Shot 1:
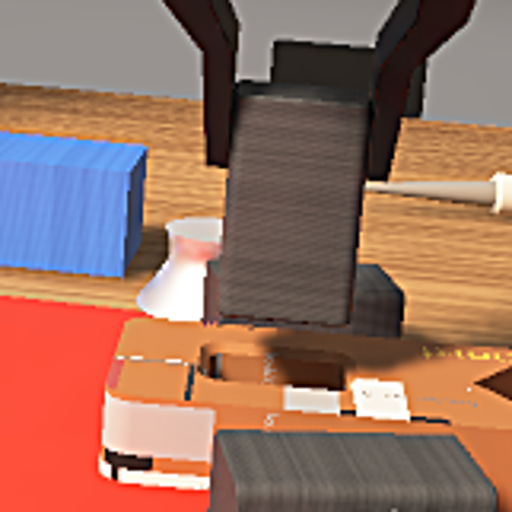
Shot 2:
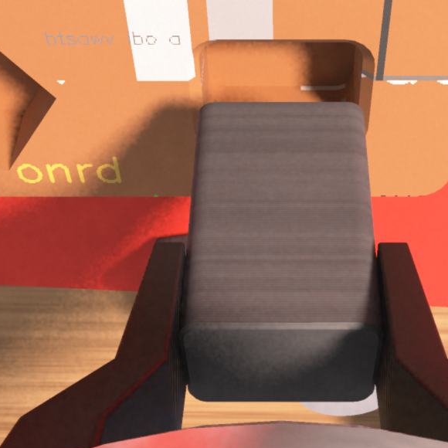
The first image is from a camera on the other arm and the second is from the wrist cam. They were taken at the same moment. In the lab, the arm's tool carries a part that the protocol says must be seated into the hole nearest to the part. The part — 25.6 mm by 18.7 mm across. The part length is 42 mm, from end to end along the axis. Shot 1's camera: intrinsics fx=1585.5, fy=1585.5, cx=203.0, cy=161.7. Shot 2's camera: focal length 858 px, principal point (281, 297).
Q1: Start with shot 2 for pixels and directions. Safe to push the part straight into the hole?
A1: Yes. It's lined up and straight, so slide it straight in.
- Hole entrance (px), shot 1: (277, 365)
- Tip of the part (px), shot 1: (283, 308)
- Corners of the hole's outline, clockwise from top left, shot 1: (210, 343), (344, 355), (349, 389), (206, 376)
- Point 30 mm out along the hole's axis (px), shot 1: (291, 215)
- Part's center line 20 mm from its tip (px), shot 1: (292, 207)
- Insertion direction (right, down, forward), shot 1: [-0.08, 0.98, 0.20]
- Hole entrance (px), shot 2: (280, 98)
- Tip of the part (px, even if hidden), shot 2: (280, 145)
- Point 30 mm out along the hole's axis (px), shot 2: (281, 232)
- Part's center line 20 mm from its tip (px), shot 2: (280, 239)
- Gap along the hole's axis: 11.7 mm
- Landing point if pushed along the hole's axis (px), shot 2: (280, 97)
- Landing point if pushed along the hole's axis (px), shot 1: (277, 365)
